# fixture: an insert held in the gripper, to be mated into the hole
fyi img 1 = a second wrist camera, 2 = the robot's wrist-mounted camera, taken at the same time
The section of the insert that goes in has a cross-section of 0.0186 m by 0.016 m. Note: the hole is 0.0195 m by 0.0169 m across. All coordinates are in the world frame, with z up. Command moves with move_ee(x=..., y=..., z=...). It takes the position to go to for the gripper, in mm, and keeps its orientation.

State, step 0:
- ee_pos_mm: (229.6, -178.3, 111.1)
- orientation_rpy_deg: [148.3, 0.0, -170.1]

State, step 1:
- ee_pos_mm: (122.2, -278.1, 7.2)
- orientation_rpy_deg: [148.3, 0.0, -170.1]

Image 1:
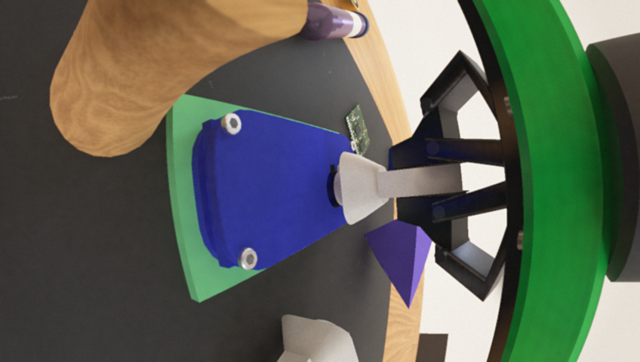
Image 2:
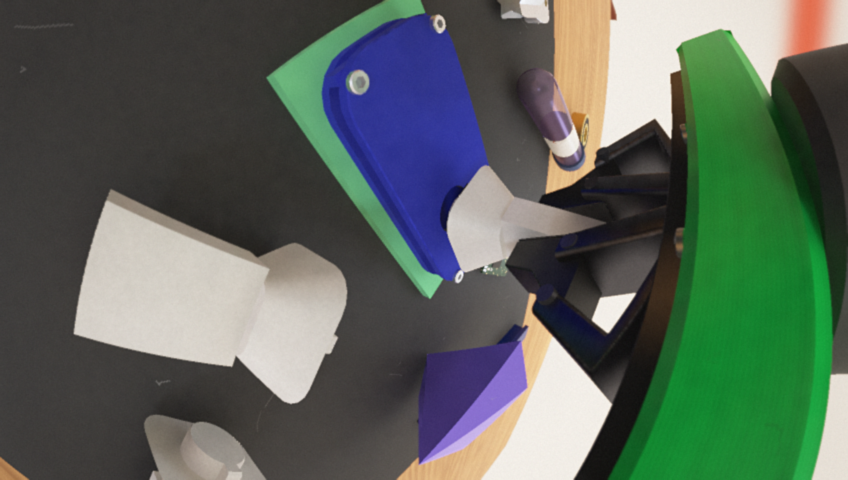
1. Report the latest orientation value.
[148.3, 0.0, -170.1]
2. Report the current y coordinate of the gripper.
-278.1
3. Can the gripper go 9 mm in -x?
move_ee(x=113.2, y=-278.1, z=7.2)
